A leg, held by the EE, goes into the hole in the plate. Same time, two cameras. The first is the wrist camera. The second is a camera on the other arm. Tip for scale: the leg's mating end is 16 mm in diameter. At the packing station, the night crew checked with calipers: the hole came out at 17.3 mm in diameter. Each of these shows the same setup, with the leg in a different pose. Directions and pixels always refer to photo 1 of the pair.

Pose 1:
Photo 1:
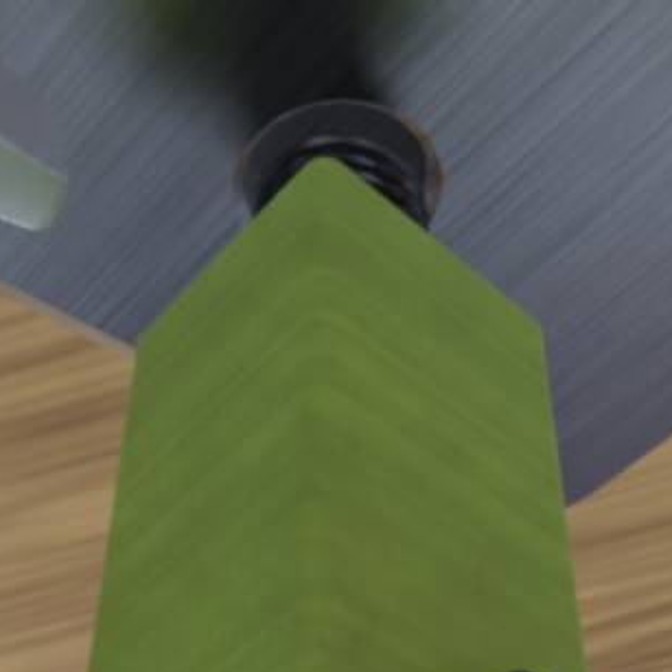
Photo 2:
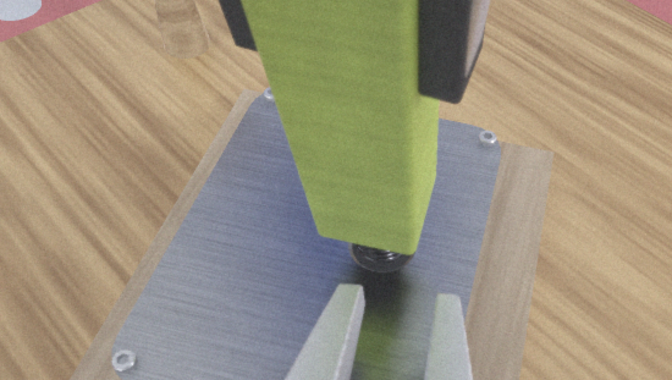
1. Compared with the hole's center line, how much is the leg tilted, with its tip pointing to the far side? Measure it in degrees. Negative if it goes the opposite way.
9

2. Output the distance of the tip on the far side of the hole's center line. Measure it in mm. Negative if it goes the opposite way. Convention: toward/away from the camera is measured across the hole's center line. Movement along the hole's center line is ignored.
0.0

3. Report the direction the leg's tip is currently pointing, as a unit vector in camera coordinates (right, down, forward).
[-0.07, -0.74, 0.67]

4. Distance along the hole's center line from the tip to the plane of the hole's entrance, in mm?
2.3 mm

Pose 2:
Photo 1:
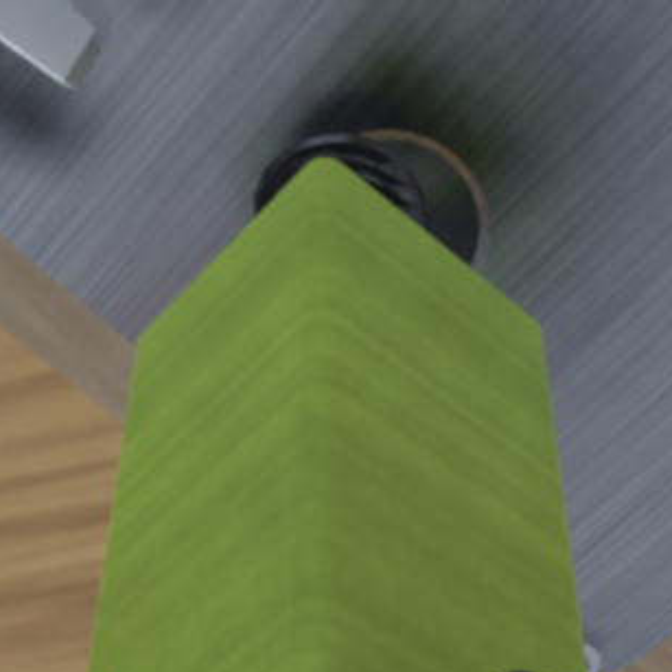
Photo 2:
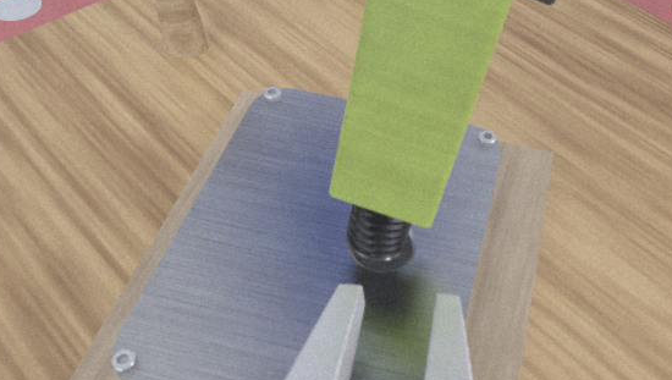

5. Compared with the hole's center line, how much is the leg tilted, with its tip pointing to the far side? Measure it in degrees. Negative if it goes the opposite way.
-14

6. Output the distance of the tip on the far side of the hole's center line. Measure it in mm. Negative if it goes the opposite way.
-3.5

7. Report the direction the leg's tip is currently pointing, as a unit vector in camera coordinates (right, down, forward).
[-0.07, -0.74, 0.67]

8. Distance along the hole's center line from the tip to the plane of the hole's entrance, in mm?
8.3 mm

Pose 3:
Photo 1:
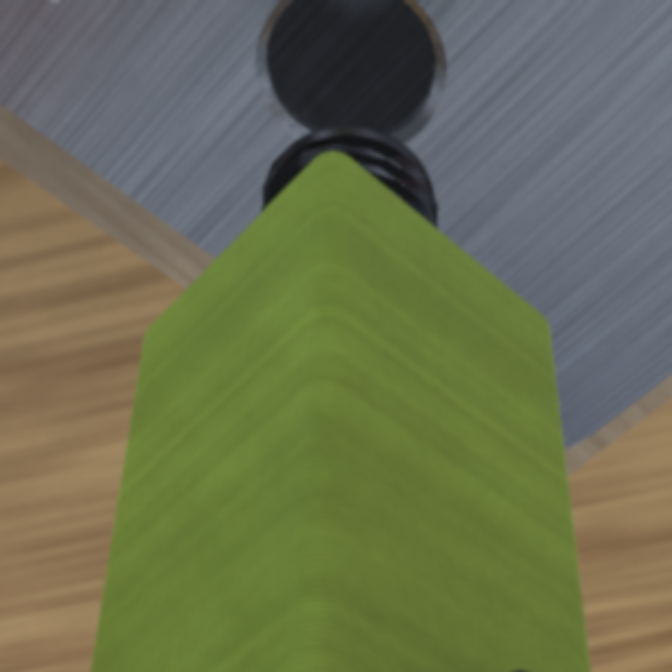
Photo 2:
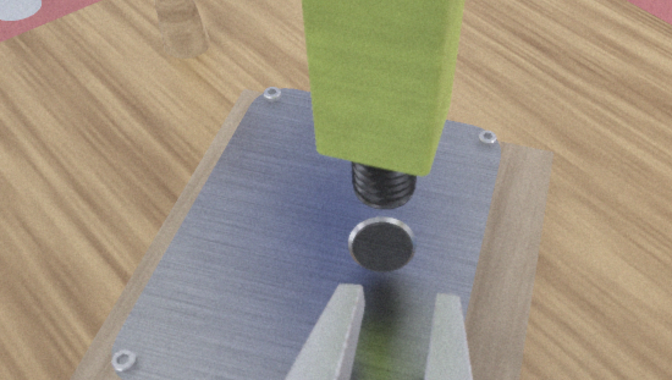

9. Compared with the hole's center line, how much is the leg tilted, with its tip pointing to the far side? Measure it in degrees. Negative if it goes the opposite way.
0

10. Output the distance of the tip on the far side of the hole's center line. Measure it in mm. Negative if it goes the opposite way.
0.2

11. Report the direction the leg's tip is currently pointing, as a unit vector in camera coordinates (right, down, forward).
[-0.05, -0.75, 0.66]

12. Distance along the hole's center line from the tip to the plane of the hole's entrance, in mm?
23.7 mm

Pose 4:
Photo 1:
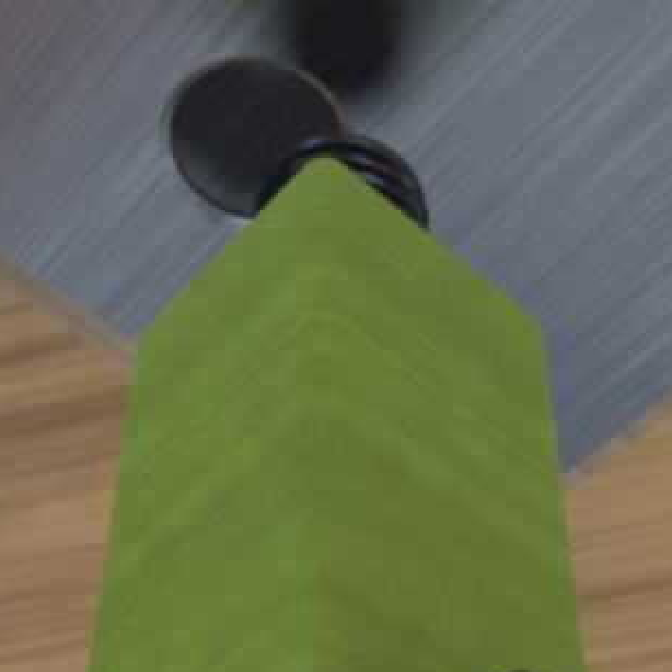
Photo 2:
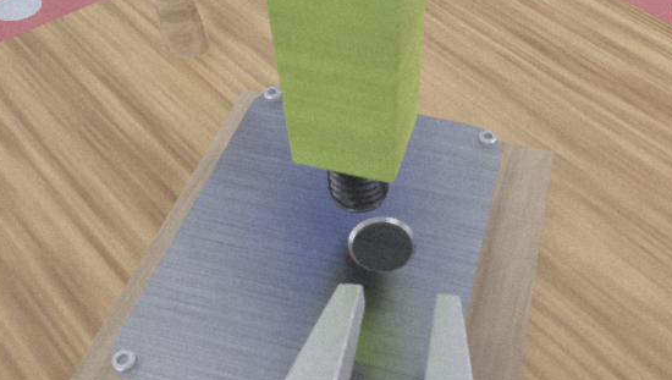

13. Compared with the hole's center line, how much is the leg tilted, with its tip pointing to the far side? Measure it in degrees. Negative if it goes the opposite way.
0

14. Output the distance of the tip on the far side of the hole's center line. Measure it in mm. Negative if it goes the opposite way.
-3.6

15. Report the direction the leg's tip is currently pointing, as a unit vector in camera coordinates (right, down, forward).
[-0.07, -0.74, 0.67]

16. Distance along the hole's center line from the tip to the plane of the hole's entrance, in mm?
14.8 mm

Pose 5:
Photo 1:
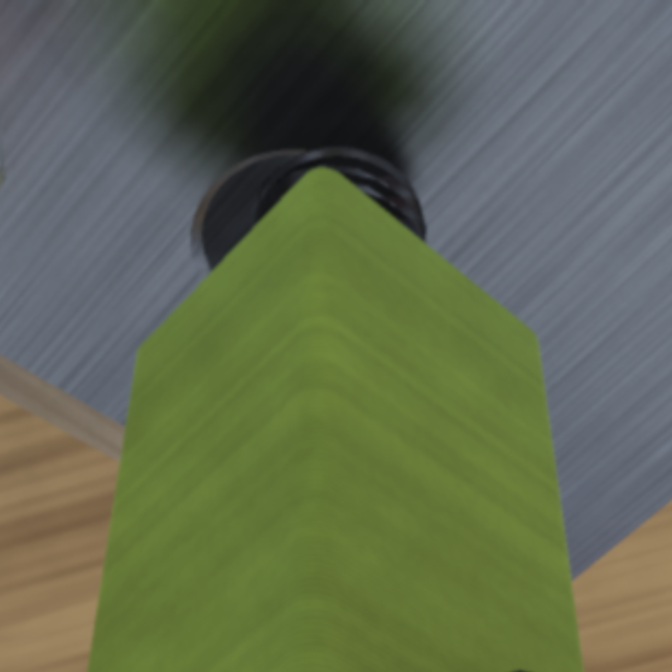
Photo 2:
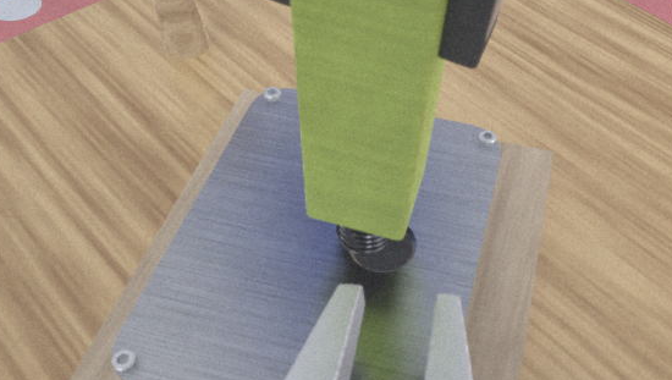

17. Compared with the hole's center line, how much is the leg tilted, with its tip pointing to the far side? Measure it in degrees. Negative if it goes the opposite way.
-1

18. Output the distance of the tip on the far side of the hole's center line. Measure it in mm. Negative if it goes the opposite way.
-3.2

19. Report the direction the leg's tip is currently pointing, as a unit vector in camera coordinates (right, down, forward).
[-0.07, -0.73, 0.68]

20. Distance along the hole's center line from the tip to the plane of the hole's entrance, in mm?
2.0 mm

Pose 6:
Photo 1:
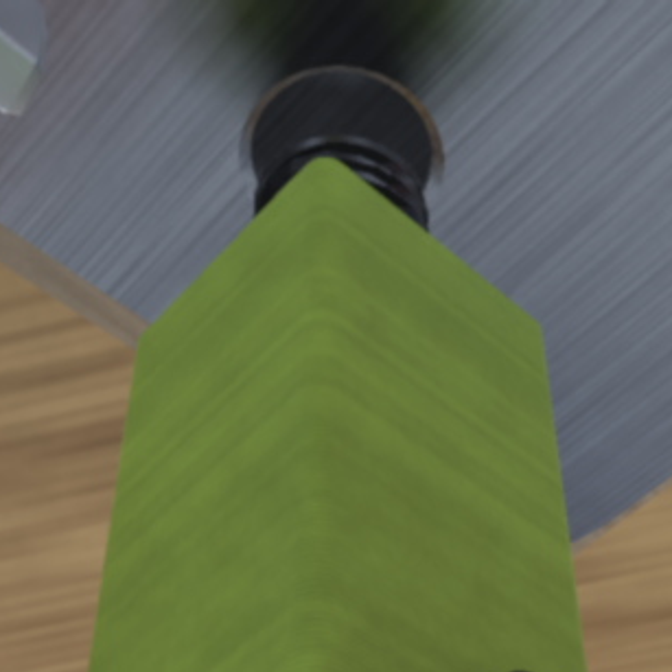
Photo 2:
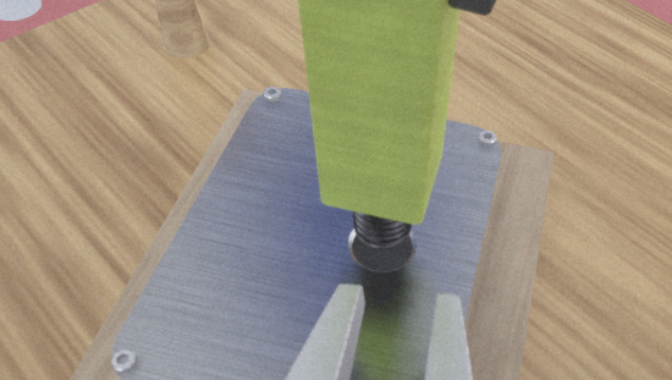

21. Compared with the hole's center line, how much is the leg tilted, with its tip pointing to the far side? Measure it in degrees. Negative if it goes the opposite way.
0

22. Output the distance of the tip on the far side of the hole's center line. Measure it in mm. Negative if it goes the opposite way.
0.0

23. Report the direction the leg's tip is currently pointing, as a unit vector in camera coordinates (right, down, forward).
[-0.07, -0.74, 0.67]

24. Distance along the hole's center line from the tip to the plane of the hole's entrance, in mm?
7.6 mm
